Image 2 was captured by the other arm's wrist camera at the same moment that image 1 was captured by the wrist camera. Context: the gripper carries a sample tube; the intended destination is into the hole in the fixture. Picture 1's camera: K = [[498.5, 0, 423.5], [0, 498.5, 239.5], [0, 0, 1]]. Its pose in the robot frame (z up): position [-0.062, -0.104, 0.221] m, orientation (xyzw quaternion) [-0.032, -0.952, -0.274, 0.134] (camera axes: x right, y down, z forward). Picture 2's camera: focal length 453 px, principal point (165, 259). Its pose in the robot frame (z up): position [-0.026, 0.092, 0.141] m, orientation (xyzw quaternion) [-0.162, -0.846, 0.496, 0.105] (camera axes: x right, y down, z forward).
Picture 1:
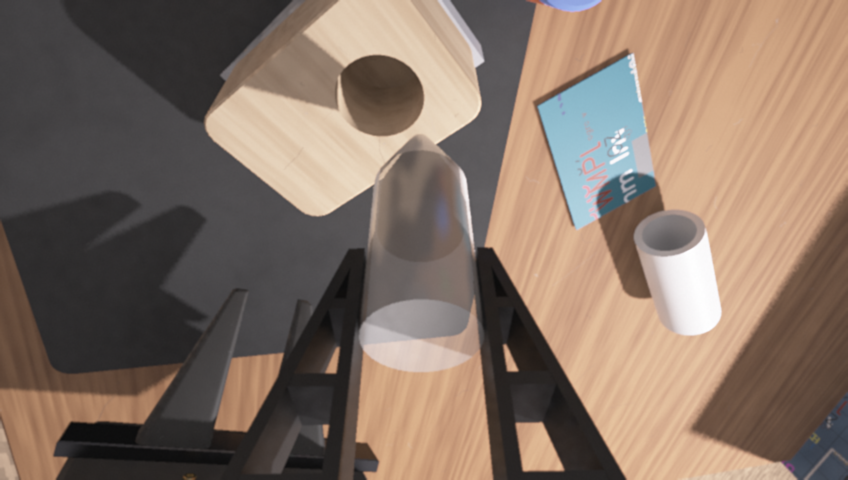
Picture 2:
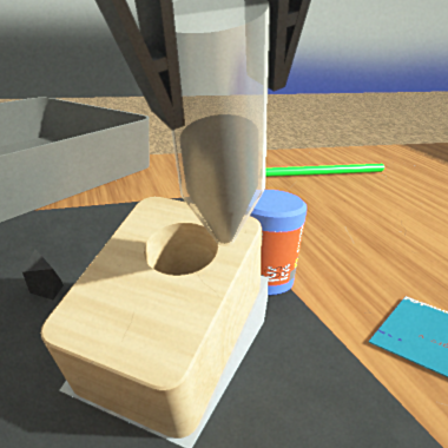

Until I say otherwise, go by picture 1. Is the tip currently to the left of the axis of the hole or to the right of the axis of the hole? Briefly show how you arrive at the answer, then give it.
Tip at (419, 142), hole at (379, 98)
Gap along the axis ≈ 7.5 mm
Pushed straight in, it lands at (419, 130)
Its miss has a component of 41.4 px to the right
Scale that way ≈ 2.89 px/mm
Offset = 41.4 / 2.89 = 14.3 mm
=> Right
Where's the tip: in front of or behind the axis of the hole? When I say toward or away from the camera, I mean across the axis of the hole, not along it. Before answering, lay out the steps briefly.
Picture 1: tip at (419, 142), hole at (379, 98)
Picture 2: tip at (225, 239), hole at (180, 247)
Let g be the gap along the axis, d the offset away from picture 1's camera, and s the offset to the right in picture 1
s ≈ 14.3 mm
In picture 1 it looks 12.8 mm out along the axis: 0.48 g + 0.88 d - 0.07 s = 12.8
In picture 2 it looks 0.3 mm out along the axis: 0.71 g - 0.67 d + 0.2 s = 0.3
Solving: g = 7.4 mm, d = 11.7 mm
=> Behind
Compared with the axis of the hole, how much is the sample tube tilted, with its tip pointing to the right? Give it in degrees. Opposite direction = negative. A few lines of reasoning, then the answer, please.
Tip at (419, 142)
50 mm back along its center line: (420, 244)
If it were straight, that would be at (420, 244)
The difference has a component of 0.0 px to the left
At about 3.66 px/mm, that's 0.0 / 3.66 = 0.0 mm
Its tail end leans asin(0.0 / 50) = 0° that way
=> 0
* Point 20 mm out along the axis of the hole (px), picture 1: (376, 130)
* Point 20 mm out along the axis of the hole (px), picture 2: (174, 209)
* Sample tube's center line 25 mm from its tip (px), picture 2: (221, 186)
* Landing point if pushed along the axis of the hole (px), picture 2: (226, 253)
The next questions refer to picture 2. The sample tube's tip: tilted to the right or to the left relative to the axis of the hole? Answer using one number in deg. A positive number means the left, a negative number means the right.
0
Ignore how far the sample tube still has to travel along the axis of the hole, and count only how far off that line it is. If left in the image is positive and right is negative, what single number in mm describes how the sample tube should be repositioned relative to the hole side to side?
+17.5 mm
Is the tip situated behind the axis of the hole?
No
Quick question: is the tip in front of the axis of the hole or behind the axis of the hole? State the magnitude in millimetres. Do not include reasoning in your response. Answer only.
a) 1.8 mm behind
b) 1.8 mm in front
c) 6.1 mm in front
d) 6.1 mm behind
c
